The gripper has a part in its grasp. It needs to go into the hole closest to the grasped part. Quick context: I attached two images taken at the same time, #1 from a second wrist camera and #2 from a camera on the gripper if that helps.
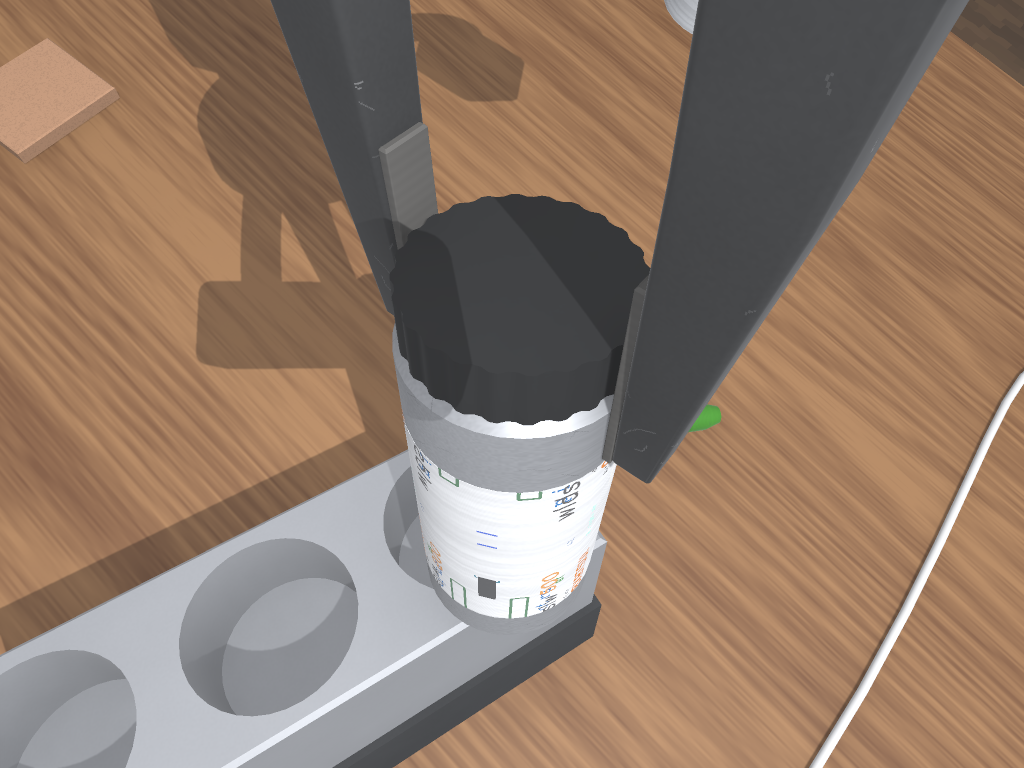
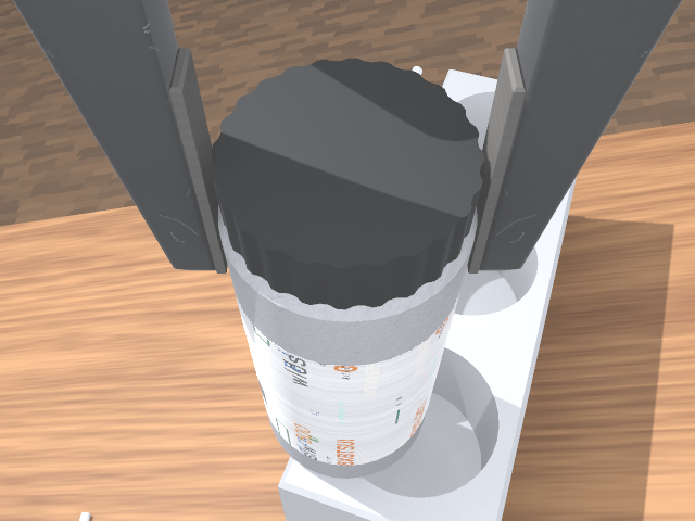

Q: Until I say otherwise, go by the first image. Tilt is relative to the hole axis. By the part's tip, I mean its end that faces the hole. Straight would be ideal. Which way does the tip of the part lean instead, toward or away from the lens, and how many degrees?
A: Toward the lens, 3°
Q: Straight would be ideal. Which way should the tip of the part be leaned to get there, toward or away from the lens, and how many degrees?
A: Away from the lens, 3°
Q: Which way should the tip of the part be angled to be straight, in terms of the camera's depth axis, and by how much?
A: Away from the camera, 3°
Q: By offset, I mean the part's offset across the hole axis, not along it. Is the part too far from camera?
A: No
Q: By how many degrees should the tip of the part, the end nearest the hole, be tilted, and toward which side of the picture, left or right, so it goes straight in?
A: 2° to the right
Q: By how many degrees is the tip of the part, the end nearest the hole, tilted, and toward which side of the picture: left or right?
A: 2° to the left
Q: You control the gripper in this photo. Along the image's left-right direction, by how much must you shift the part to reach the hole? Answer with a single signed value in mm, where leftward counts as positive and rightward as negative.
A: +11.3 mm
